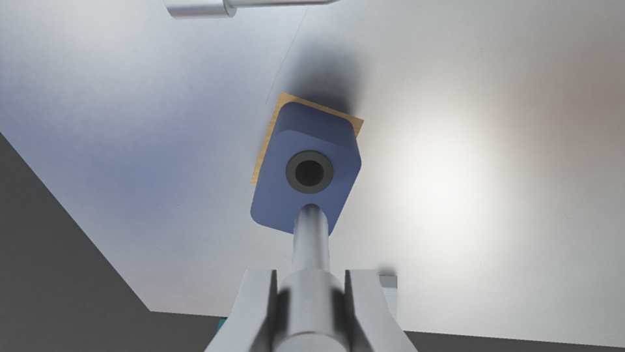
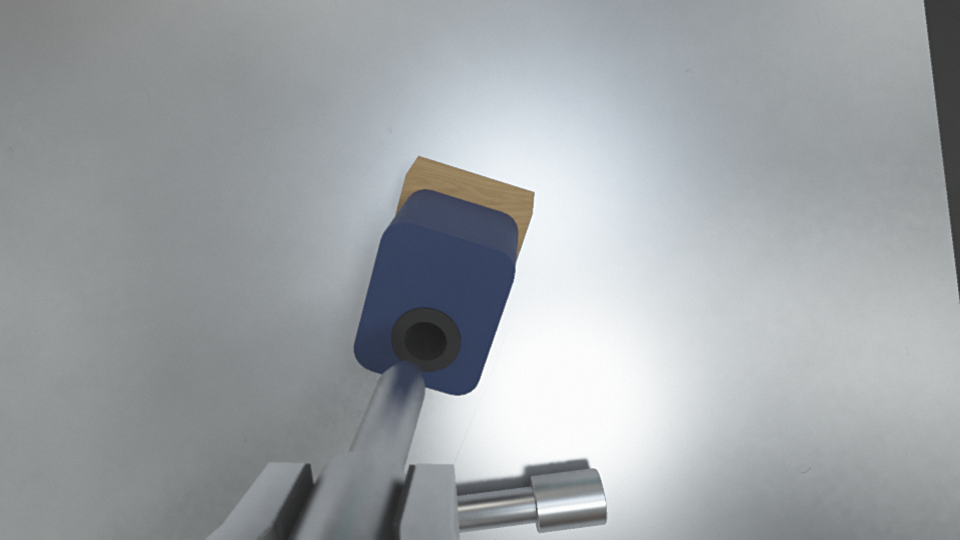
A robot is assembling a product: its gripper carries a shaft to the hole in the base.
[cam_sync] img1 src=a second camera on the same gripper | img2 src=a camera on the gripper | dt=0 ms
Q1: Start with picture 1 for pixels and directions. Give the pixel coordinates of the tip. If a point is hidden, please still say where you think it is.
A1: (311, 212)
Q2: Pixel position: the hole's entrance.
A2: (309, 173)
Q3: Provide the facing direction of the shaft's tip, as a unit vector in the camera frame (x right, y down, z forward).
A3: [0.00, -0.46, 0.89]
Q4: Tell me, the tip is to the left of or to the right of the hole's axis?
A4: Right
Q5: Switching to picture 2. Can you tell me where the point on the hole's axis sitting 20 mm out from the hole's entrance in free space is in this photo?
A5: (415, 369)
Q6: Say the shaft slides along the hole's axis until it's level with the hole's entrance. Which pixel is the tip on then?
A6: (422, 330)
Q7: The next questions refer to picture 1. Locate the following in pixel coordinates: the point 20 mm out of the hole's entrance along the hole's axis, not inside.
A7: (309, 192)
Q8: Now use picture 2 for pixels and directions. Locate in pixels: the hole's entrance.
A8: (425, 341)
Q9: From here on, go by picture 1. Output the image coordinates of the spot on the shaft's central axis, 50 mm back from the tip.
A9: (310, 288)
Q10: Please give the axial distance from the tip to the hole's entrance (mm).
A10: 30.6 mm
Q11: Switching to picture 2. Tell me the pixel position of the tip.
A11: (406, 374)
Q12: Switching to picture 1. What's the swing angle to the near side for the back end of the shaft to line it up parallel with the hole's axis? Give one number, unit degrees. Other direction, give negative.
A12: 0
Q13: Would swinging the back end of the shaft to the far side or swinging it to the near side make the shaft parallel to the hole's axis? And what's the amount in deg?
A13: 0°
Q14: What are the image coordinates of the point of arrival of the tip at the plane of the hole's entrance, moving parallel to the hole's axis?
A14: (311, 180)
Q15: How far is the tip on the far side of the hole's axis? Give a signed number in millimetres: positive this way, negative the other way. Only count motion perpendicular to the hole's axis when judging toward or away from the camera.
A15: 4.2
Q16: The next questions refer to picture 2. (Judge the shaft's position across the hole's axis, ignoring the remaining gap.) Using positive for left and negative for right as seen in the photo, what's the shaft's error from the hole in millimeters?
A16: +2.3 mm
